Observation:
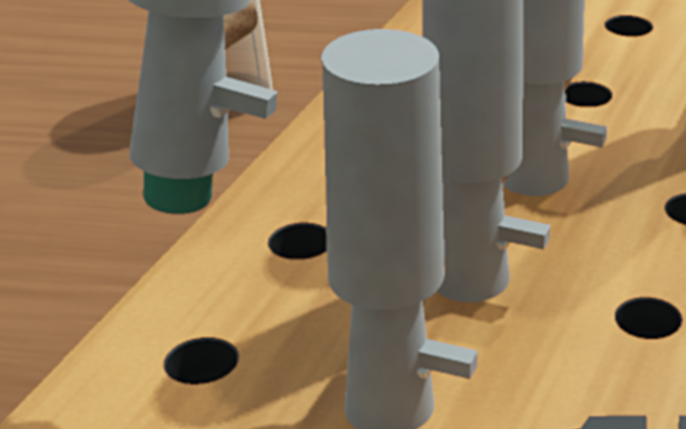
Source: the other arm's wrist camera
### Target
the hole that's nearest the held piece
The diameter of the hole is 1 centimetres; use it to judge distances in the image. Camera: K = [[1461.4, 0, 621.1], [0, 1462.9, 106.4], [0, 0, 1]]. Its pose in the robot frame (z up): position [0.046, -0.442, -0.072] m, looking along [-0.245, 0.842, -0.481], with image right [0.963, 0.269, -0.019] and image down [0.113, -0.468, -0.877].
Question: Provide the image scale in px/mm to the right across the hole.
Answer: 7.3

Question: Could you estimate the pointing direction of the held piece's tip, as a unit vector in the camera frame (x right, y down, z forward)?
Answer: [-0.17, 0.89, 0.42]

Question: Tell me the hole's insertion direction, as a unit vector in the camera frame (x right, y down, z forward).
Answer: [-0.06, 0.86, 0.50]

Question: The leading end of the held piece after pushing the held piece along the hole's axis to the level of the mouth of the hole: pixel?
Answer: [196, 371]

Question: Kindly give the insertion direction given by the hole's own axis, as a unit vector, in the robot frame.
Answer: [-0.08, 0.00, -1.00]

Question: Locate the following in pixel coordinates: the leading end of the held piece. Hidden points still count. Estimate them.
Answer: [177, 198]

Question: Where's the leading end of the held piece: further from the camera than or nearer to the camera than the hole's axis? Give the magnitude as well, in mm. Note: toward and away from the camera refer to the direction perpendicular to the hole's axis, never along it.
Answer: nearer, 2.3 mm

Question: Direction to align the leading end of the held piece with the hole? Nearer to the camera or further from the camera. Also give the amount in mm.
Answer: further, 2.3 mm

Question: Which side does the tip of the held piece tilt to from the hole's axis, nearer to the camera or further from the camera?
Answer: nearer

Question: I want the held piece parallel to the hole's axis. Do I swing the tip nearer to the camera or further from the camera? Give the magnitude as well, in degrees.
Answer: further, 3°

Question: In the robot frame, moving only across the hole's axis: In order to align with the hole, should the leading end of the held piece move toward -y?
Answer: no

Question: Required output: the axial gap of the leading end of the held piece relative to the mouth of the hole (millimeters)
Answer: 29.5 mm

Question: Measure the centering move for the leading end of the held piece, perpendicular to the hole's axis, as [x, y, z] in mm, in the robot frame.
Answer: [-0.6, 2.4, 0.0]

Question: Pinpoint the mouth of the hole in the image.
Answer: [201, 360]

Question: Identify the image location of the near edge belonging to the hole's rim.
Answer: [203, 382]

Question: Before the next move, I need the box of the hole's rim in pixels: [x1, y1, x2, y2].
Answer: [165, 338, 236, 383]

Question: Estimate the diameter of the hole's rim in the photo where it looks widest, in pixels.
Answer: 72 px

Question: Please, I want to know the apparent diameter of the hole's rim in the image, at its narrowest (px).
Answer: 44 px
